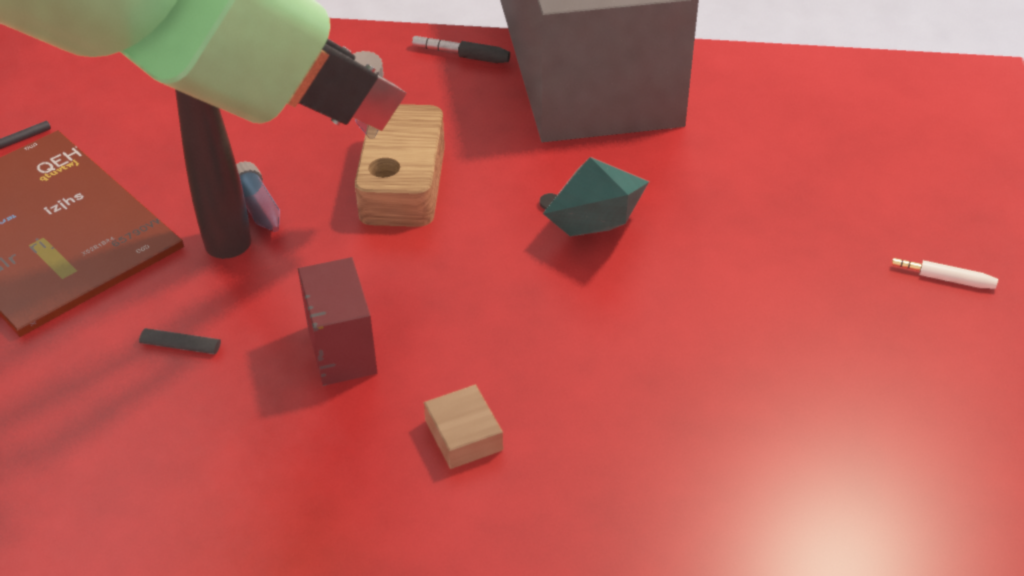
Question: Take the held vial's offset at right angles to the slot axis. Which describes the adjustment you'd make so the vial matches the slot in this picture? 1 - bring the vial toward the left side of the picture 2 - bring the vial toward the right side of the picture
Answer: 2
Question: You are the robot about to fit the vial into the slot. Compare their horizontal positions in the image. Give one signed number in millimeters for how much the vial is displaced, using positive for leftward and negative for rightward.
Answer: +4.5 mm
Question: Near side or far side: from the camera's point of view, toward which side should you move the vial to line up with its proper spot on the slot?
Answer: Far side
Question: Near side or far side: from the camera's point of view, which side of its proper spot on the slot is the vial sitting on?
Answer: Near side
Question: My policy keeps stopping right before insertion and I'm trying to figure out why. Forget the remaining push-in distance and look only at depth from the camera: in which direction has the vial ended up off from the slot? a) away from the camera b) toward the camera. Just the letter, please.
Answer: b
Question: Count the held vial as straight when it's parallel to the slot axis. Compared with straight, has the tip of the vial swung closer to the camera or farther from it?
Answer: farther
